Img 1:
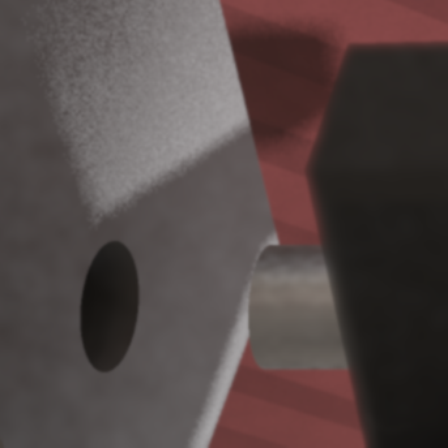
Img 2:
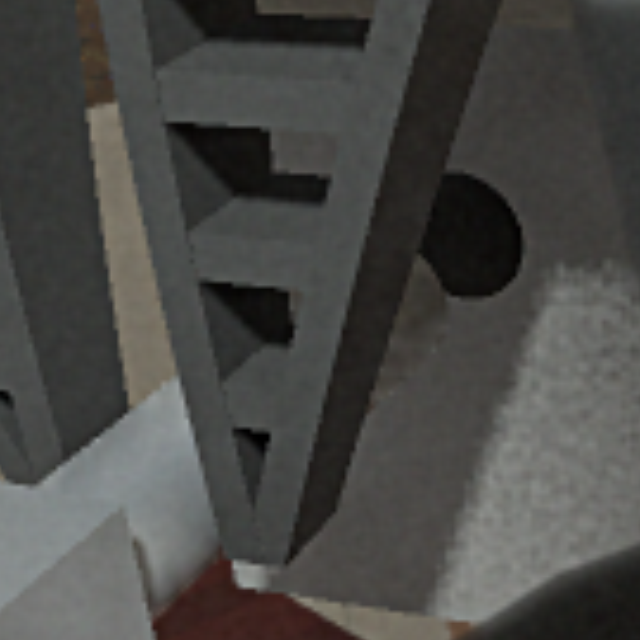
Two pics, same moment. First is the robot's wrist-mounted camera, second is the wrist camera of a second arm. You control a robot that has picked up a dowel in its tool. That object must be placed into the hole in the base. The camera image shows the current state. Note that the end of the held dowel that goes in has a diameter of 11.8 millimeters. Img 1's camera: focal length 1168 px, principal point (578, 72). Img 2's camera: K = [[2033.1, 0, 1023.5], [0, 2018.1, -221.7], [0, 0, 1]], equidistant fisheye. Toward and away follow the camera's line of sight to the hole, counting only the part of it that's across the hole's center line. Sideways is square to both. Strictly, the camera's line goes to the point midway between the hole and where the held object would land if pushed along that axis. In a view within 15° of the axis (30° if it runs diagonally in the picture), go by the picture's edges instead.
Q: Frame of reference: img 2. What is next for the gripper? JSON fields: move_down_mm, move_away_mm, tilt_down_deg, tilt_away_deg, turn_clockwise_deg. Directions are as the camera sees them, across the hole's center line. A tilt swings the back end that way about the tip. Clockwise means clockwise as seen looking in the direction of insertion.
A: {"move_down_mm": 0.0, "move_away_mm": 0.0, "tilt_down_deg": 0, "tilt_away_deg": 0, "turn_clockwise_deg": 0}
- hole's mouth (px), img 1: (111, 305)
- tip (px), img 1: (268, 306)
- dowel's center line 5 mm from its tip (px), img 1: (319, 306)
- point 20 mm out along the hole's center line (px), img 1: (314, 306)
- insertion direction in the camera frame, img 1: [-1.00, 0.01, 0.06]
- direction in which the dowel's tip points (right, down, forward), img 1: [-1.00, 0.01, 0.06]
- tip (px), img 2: (385, 300)
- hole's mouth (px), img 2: (459, 235)
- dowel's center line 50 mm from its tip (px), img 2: (55, 588)
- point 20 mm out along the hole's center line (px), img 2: (361, 321)
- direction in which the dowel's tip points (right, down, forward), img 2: [0.16, -0.15, 0.98]
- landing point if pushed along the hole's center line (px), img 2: (459, 235)
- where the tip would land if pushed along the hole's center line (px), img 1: (111, 305)
